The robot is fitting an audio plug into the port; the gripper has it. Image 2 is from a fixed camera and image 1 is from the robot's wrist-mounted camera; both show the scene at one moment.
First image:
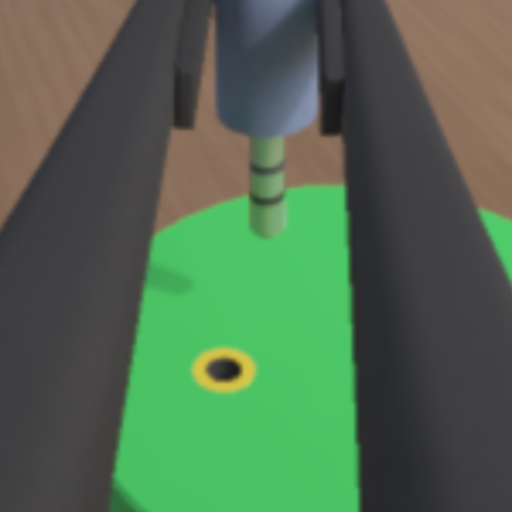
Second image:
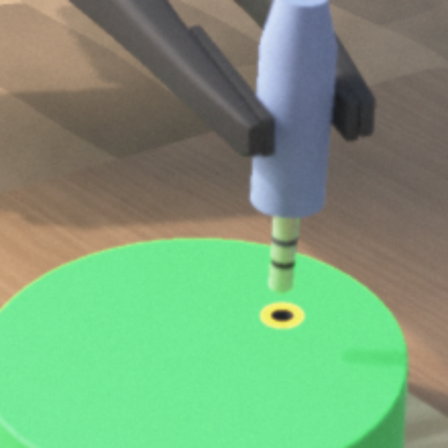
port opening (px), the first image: (224, 370)
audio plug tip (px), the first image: (267, 231)
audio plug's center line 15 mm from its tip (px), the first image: (266, 101)
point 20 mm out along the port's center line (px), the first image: (233, 191)
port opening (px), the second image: (282, 315)
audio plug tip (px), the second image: (281, 289)
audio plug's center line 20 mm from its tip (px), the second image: (290, 160)
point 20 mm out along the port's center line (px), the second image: (284, 196)
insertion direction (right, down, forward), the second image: [-0.03, 0.85, 0.53]
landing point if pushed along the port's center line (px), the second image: (280, 350)
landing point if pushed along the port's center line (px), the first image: (261, 317)

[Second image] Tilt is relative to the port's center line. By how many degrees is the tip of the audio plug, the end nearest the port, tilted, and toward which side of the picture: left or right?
2.7° to the left

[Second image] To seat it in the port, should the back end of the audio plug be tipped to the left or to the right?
left

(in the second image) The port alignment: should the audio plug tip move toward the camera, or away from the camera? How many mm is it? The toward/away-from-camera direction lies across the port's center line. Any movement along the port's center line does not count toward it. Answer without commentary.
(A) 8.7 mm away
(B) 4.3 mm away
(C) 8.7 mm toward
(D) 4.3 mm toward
A

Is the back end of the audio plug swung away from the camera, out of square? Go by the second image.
Yes

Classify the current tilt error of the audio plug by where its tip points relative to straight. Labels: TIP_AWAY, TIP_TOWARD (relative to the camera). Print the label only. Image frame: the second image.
TIP_TOWARD
